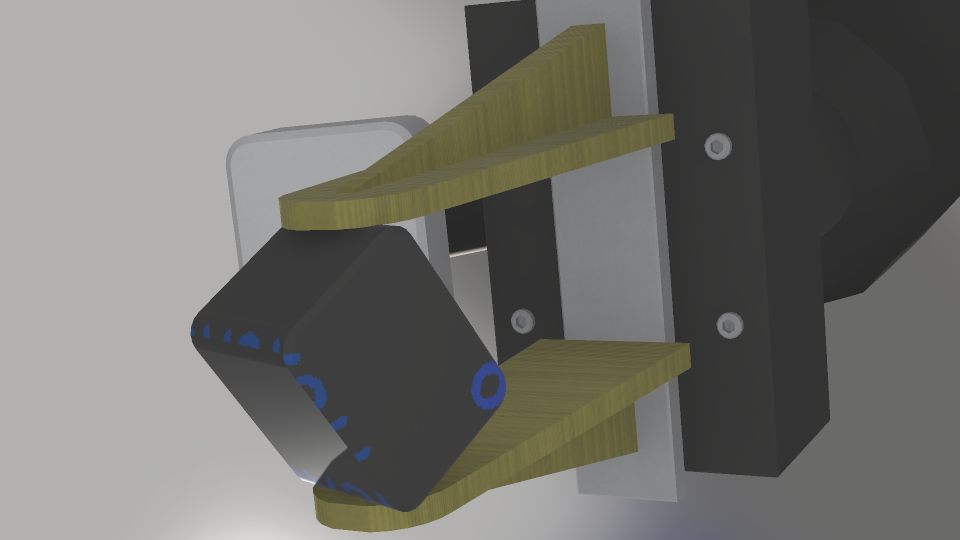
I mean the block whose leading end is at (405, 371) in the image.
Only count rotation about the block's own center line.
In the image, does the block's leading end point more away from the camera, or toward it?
toward
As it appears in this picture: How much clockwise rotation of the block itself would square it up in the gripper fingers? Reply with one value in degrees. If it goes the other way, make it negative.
31.9
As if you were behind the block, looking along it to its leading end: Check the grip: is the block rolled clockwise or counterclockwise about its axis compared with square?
clockwise
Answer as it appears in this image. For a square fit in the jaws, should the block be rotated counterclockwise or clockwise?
clockwise
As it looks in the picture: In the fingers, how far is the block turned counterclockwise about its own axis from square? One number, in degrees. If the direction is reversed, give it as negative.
31.9
